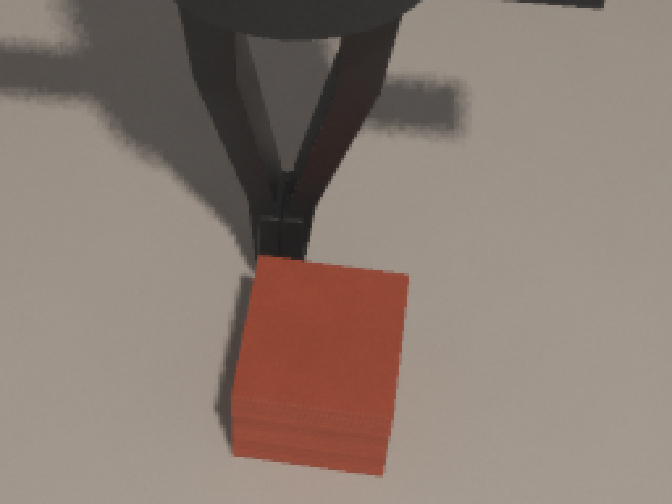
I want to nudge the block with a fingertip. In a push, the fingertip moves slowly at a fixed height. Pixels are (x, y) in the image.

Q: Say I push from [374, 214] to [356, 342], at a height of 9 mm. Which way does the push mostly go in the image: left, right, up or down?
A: down

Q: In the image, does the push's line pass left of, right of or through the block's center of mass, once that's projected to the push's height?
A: Right of it

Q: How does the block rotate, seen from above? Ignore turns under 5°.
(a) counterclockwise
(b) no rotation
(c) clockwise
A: c
